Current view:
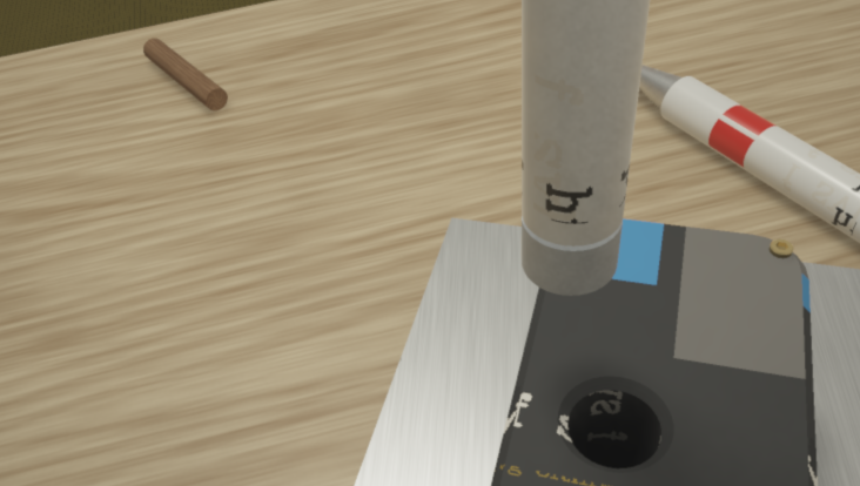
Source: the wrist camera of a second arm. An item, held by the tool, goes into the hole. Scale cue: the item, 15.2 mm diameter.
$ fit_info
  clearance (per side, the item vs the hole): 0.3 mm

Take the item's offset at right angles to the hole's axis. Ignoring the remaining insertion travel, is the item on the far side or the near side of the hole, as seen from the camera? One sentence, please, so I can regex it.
It is on the far side.
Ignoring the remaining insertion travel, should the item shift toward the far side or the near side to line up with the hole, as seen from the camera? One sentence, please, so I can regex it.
It should shift toward the near side.
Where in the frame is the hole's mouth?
(614, 422)
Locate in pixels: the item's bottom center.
(568, 264)
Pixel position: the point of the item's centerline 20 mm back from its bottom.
(574, 169)
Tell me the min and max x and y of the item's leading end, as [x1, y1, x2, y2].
[527, 236, 610, 294]
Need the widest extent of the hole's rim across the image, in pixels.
96
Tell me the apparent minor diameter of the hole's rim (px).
77
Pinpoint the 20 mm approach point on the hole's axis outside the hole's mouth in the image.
(625, 350)
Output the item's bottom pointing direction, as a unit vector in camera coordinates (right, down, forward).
[0.10, 0.68, 0.72]
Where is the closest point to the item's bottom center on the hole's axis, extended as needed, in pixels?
(628, 330)
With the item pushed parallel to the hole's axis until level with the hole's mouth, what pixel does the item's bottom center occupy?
(562, 358)
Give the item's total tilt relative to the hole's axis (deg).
0
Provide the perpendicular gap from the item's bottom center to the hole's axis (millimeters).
15.9
